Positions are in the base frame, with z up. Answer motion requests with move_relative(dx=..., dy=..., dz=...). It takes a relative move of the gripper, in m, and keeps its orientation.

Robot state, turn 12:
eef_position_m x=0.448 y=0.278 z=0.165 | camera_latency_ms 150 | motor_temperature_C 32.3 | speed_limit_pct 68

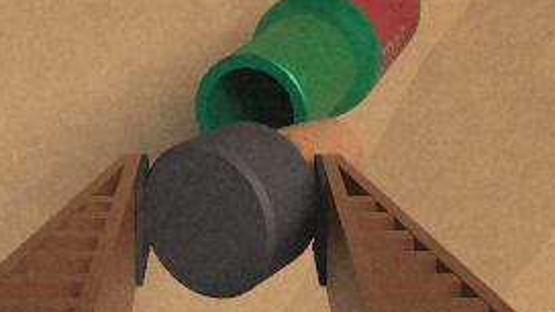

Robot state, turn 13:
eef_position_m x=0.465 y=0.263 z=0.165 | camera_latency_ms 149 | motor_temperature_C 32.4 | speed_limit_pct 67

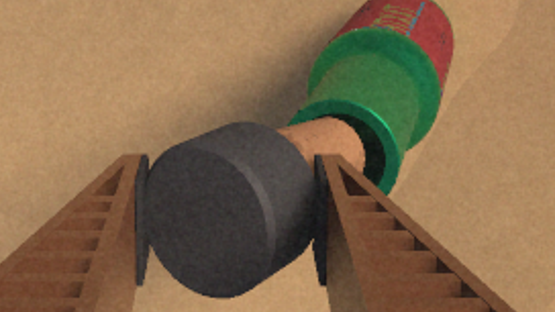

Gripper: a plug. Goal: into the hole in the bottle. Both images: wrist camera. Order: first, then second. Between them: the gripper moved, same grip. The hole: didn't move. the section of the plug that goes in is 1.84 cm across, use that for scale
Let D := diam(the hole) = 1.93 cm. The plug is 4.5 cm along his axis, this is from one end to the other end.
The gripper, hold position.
move_relative(dx=0.000, dy=0.000, dz=0.000)
